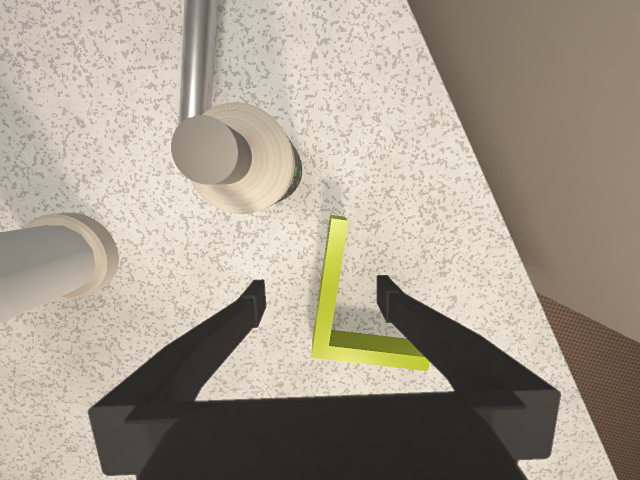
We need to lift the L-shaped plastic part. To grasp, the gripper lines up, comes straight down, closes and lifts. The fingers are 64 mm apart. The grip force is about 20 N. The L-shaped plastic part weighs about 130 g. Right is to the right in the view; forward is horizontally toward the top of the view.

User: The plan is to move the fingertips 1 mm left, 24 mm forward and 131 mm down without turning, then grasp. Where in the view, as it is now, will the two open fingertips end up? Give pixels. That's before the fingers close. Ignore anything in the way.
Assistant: (287, 221) and (349, 219)

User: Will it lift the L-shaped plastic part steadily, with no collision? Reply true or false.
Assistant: true

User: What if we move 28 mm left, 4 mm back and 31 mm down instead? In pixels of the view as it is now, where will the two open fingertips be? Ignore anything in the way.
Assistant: (234, 281) and (326, 278)

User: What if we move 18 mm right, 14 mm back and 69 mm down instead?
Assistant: (302, 277) and (379, 274)
